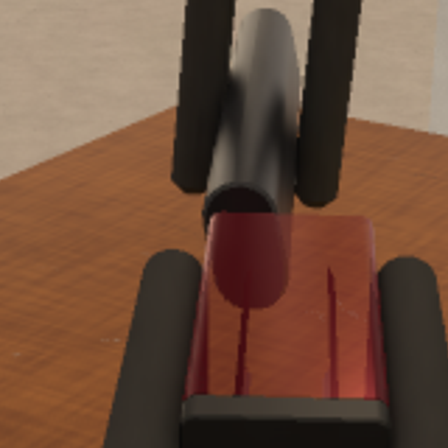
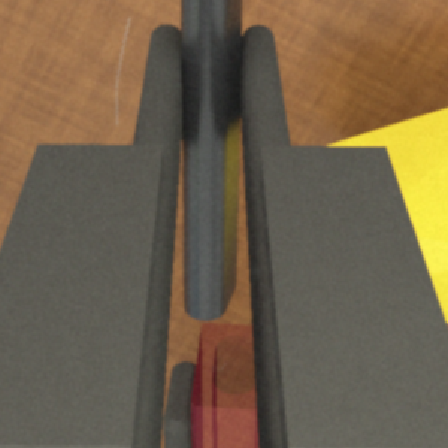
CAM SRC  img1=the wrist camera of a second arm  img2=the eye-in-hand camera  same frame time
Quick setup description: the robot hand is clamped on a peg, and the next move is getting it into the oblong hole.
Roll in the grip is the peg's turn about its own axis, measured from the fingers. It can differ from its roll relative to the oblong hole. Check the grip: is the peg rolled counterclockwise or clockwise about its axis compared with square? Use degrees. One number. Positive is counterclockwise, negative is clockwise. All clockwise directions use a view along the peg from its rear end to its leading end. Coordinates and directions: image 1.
-16.2

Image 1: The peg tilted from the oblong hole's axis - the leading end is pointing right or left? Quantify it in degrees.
left, 0.6 degrees

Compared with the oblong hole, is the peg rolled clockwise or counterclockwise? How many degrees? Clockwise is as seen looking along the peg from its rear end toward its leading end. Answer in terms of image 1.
clockwise, 11.6 degrees

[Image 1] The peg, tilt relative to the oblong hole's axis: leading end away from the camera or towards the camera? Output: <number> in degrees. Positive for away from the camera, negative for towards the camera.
-0.7
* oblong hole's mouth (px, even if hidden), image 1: [288, 321]
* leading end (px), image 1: [245, 248]
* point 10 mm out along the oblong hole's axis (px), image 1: [289, 282]
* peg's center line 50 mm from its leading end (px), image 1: [262, 116]
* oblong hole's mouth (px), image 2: [236, 363]
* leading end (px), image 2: [210, 295]
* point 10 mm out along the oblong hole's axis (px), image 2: [236, 326]
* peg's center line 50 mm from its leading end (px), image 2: [212, 68]
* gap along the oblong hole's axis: 18 mm
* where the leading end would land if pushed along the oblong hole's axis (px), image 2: [211, 364]
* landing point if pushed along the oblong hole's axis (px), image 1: [239, 313]
